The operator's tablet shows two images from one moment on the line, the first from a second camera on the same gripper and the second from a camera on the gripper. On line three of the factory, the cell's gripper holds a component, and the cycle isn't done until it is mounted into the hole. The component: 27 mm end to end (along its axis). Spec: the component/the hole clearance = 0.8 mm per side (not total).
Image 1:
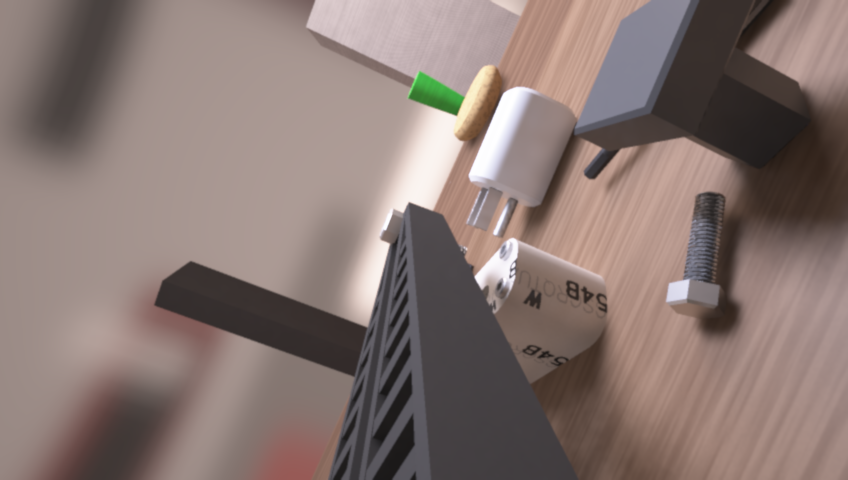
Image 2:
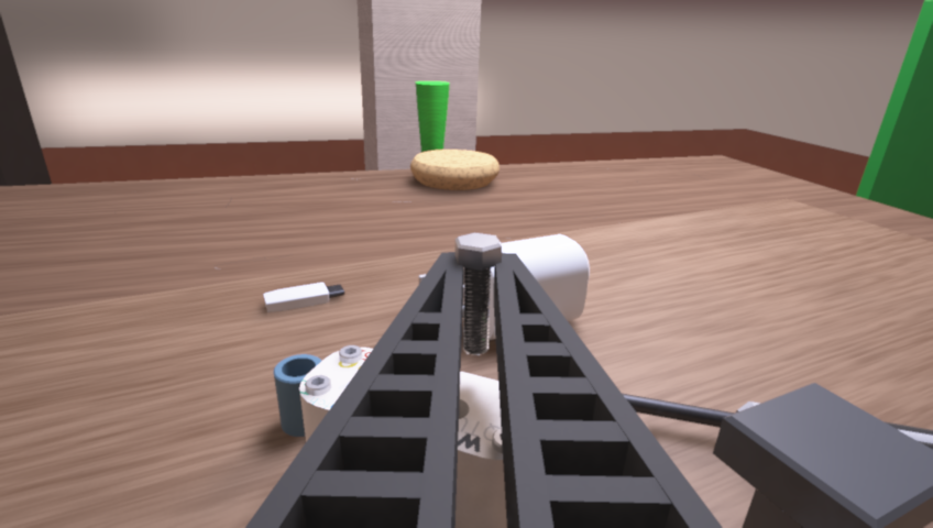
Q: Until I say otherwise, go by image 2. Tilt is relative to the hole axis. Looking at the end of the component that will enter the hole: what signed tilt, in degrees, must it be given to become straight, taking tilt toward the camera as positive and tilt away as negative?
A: -1.7°
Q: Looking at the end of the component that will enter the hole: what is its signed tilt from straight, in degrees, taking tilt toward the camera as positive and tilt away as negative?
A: 1.7°
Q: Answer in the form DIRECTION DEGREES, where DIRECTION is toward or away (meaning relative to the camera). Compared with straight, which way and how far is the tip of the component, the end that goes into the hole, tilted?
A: toward 1.7
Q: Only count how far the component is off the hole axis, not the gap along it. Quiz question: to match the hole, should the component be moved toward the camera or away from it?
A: Toward it
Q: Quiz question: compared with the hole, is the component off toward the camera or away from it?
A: Away from it
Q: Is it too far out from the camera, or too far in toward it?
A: Too far out from the camera, 10.5 mm.
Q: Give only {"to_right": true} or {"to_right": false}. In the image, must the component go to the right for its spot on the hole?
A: {"to_right": false}
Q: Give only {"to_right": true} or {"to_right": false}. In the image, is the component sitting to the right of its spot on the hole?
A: {"to_right": true}
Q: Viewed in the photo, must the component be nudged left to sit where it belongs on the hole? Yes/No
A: Yes
